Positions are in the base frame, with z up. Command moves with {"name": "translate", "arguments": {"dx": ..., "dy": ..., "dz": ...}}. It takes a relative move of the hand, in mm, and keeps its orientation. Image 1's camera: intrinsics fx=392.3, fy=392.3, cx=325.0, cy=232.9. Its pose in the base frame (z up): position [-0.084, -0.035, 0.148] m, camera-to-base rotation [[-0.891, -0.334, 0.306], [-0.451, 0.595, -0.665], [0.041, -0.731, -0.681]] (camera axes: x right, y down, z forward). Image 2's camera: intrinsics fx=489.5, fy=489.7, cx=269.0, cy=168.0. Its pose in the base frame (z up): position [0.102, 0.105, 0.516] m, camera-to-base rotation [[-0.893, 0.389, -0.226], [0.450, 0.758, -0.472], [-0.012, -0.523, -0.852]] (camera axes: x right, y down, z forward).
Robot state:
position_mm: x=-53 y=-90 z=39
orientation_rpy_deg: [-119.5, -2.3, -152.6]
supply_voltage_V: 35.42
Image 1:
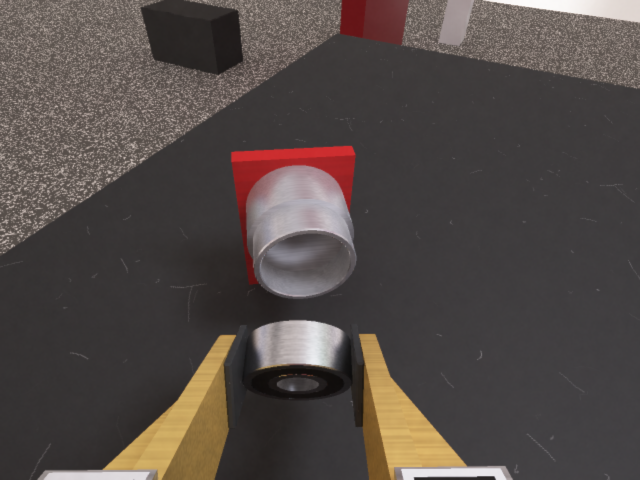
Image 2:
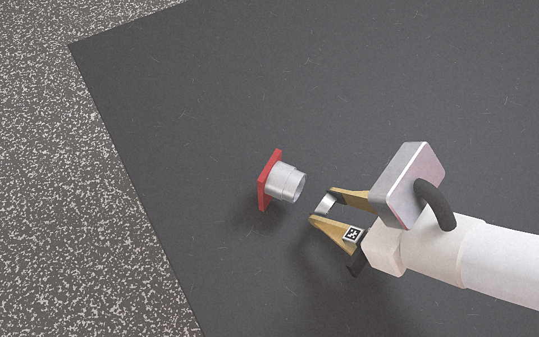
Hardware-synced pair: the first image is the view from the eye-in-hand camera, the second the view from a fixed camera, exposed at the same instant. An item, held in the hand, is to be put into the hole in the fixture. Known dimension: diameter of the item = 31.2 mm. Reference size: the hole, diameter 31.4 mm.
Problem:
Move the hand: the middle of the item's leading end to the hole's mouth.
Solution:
{"name": "translate", "arguments": {"dx": 11, "dy": -25, "dz": 4}}
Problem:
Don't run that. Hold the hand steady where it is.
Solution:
{"name": "translate", "arguments": {"dx": 0, "dy": 0, "dz": 0}}
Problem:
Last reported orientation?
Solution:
[-119.5, -2.3, -152.6]
